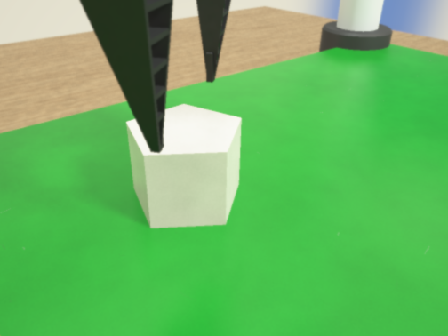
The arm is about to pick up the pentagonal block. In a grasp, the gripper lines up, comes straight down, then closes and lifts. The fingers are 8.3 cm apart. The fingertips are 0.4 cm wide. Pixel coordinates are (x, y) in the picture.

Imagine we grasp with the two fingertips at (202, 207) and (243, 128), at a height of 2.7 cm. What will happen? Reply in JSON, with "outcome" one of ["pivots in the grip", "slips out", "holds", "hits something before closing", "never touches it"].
{"outcome": "holds"}
